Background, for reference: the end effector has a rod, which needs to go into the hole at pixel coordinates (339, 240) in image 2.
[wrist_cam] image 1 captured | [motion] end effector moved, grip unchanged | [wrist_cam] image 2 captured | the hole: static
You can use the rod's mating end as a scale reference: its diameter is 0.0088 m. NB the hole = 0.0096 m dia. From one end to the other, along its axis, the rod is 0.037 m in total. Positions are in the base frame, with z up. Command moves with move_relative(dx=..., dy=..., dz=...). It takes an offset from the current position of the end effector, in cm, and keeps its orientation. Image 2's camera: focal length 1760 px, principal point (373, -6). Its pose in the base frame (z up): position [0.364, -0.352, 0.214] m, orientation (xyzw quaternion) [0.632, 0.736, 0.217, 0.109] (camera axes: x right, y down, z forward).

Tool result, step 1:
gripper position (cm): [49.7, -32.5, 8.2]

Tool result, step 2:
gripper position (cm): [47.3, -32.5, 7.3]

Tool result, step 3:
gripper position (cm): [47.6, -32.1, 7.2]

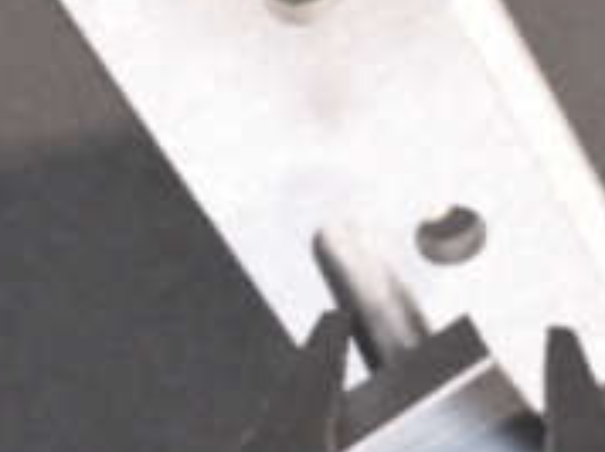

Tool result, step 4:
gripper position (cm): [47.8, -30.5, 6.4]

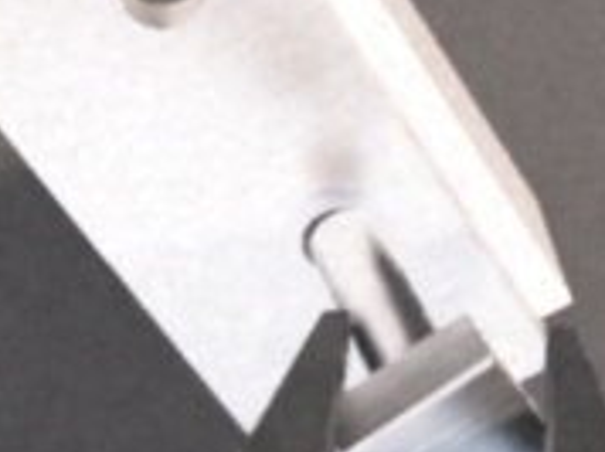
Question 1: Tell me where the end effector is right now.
[47.8, -30.5, 6.4]
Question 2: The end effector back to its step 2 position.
move_relative(dx=-0.5, dy=-2.0, dz=0.9)
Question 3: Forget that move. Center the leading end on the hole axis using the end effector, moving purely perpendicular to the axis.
move_relative(dx=0.5, dy=0.1, dz=0.0)
